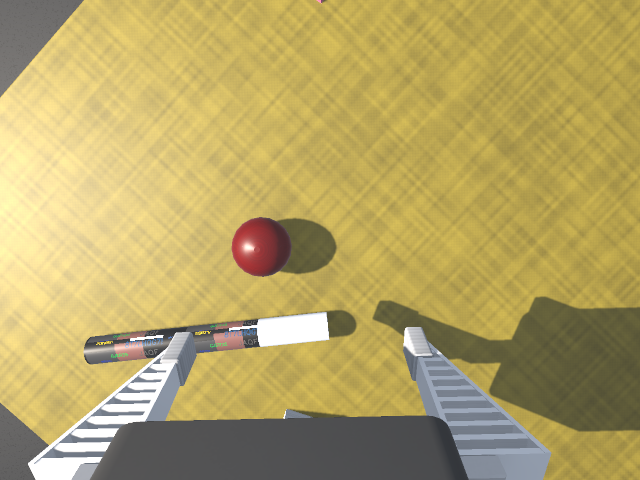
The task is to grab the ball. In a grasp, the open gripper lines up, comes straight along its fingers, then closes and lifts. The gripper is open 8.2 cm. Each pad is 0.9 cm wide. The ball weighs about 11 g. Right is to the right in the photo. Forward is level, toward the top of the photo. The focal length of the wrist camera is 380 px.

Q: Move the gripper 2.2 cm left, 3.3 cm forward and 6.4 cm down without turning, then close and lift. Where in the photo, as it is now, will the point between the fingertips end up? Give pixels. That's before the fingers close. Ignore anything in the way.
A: (265, 245)

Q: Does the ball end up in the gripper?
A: Yes
